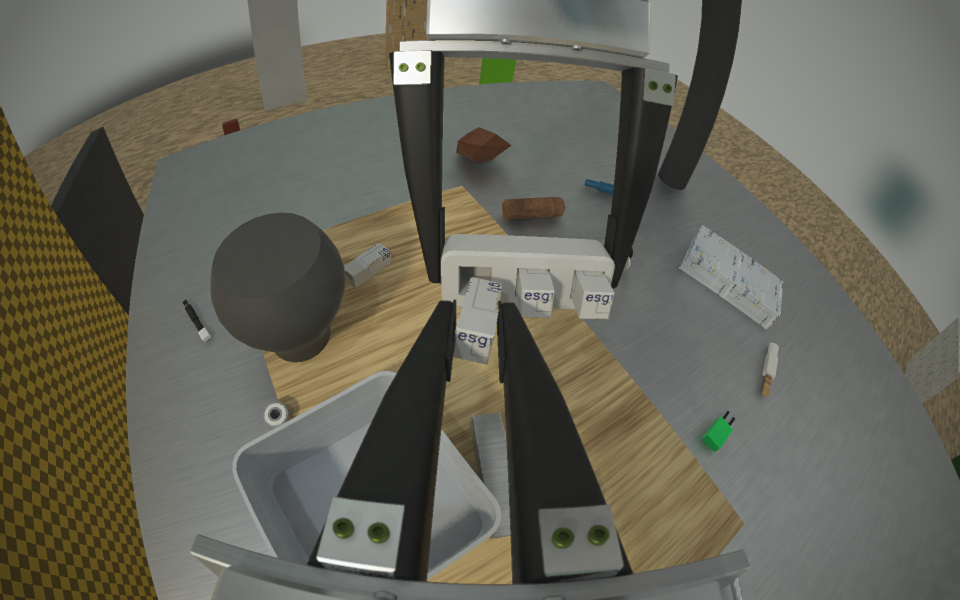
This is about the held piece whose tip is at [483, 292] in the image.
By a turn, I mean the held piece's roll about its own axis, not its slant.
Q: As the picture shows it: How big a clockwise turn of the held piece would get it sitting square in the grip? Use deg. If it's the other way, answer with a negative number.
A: -8
